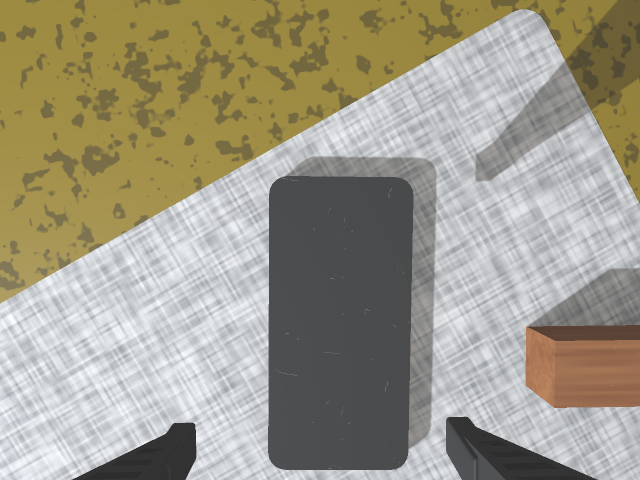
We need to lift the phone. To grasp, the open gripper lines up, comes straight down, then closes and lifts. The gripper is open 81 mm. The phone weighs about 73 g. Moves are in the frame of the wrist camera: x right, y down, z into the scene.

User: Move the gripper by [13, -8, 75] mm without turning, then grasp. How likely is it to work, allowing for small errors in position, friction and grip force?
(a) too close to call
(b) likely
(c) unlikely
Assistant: a

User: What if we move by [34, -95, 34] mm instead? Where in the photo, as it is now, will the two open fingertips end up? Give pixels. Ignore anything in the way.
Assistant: [305, 165] and [503, 163]

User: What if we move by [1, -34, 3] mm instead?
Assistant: [202, 334] and [446, 330]

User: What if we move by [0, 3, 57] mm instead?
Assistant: [233, 387] and [407, 383]

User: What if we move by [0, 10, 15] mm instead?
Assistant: [210, 448] and [433, 443]

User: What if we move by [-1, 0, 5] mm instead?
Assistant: [197, 433] and [437, 428]

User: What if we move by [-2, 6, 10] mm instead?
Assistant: [198, 445] and [430, 440]

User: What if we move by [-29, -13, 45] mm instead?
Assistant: [161, 359] and [347, 355]
